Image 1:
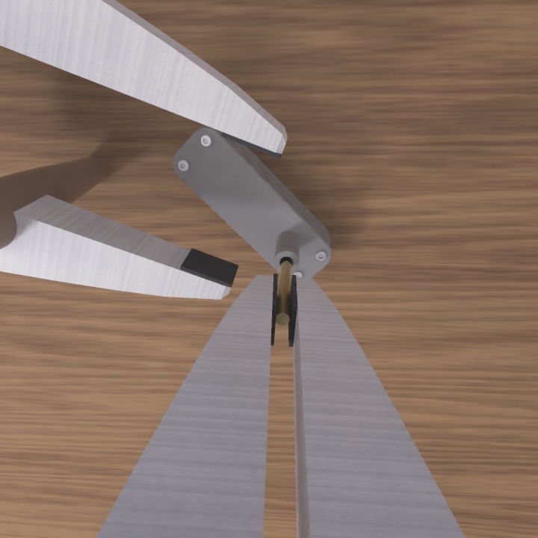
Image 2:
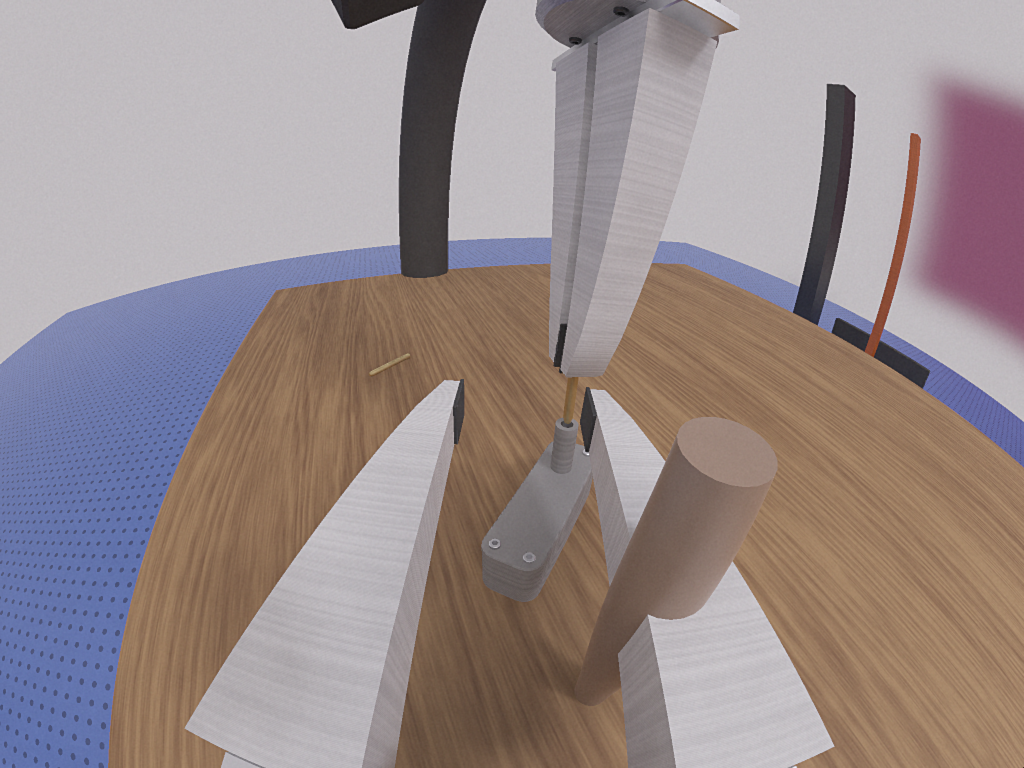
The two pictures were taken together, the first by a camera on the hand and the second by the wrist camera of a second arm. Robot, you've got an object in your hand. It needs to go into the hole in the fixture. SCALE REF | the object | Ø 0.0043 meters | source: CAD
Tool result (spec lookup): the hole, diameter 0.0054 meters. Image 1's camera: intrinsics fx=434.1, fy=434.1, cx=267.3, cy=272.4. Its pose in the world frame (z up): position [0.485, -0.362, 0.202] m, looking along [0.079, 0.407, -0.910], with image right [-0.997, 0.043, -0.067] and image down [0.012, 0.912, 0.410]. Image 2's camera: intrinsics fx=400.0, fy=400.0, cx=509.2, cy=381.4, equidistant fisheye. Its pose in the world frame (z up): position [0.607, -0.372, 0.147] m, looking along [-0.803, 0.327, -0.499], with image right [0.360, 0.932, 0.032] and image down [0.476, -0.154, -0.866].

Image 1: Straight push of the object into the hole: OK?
Yes. It's lined up and straight, so push it straight in.
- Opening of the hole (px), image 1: [286, 263]
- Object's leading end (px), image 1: [286, 264]
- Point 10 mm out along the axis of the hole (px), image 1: [285, 273]
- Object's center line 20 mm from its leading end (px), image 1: [284, 287]
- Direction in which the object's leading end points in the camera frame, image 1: [0.07, -0.41, 0.91]
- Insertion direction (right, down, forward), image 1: [0.07, -0.41, 0.91]
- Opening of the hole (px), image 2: [567, 424]
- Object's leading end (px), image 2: [567, 421]
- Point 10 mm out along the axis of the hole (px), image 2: [569, 404]
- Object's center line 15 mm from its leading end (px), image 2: [571, 391]
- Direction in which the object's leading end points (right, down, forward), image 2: [-0.03, 0.87, 0.50]
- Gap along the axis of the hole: 0.001 m
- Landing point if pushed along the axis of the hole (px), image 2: [567, 424]
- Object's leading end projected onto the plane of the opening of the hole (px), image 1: [286, 263]
